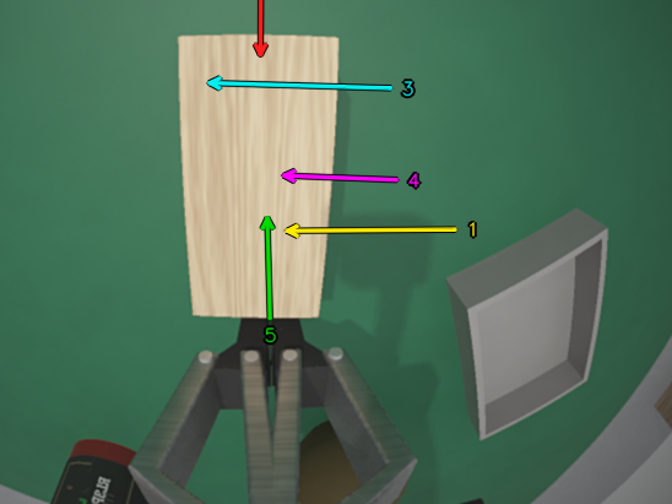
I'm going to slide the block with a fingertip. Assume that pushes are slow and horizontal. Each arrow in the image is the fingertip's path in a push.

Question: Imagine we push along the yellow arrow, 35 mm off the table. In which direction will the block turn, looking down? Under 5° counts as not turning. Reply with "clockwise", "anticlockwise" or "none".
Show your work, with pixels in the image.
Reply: The push goes from (455, 229) to (287, 230).
In the image, it goes mostly left.
The center of mass is at (257, 173). Projected to the push's height, it's at (257, 189).
The push's line passes below the center of mass.
Pushing left, below the center of mass, turns it clockwise.
Answer: clockwise
